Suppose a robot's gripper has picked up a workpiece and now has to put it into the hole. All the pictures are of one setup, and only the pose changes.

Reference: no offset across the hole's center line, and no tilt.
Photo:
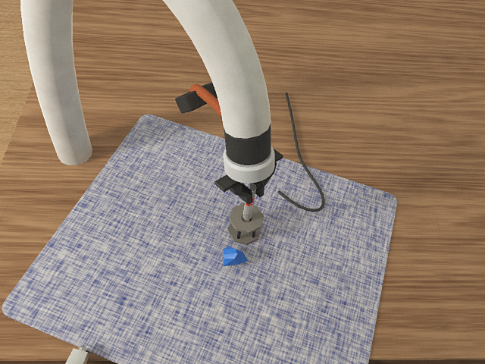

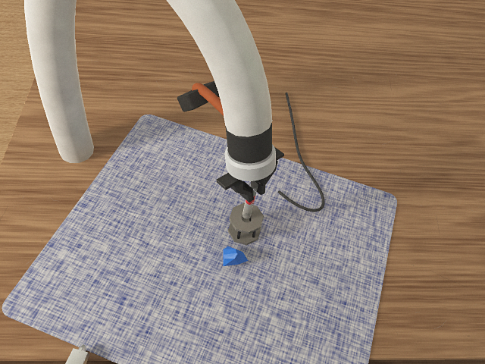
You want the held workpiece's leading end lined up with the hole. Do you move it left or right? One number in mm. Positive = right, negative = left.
1
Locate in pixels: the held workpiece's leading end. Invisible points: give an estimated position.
[246, 215]
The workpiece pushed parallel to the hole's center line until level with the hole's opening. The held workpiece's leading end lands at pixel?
[246, 215]
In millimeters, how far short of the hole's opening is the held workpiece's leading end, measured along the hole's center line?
Can't tell exactly at this size: roughly 0 to 22 mm. A closer look would help.
